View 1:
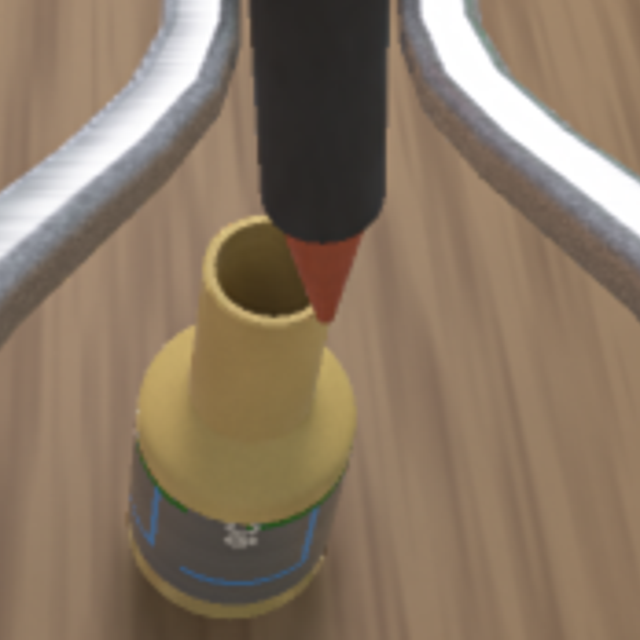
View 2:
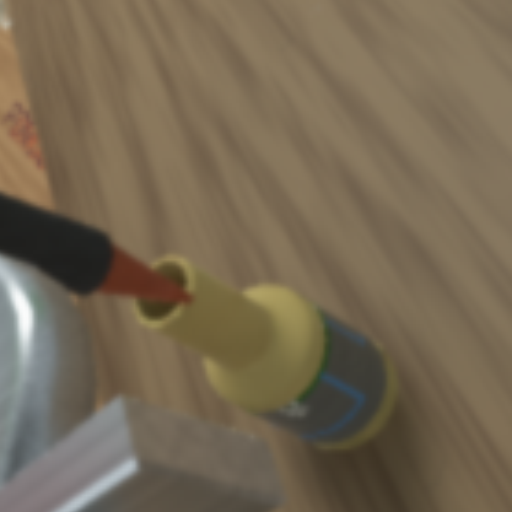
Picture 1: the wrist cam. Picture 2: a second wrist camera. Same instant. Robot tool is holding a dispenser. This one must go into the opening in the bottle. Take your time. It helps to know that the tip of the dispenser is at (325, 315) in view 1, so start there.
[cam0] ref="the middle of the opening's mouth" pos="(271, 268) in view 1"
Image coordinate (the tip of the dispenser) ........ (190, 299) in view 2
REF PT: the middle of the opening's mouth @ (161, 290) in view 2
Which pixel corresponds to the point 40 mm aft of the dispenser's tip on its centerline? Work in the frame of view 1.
(321, 93)
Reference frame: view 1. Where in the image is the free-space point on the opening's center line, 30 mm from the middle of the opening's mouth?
(300, 96)
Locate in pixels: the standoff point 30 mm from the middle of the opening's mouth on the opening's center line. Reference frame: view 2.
(50, 228)
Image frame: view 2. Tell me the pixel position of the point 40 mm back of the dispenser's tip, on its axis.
(17, 236)
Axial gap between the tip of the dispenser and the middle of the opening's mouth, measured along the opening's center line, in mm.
0.3 mm
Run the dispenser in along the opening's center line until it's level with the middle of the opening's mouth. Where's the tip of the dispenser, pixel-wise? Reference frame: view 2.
(191, 299)
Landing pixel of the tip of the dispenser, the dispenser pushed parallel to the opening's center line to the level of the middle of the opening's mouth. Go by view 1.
(325, 317)
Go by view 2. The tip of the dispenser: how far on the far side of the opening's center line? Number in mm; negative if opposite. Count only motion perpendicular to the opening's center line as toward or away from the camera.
-8.5
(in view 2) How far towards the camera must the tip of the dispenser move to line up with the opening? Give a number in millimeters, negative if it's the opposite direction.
-8.5
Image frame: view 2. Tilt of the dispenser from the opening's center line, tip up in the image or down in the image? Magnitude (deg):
up, 8 deg
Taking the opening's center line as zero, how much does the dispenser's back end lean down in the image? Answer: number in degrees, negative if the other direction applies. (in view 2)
8
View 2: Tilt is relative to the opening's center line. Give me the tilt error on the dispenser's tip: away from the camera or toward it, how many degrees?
Toward the camera, 2°
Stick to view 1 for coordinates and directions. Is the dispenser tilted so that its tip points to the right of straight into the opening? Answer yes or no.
yes
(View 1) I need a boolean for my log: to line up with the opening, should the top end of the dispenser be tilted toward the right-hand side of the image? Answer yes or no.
yes
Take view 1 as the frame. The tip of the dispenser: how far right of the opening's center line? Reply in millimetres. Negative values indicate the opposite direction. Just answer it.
7.0
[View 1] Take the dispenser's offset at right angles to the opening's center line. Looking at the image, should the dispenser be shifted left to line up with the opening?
Yes
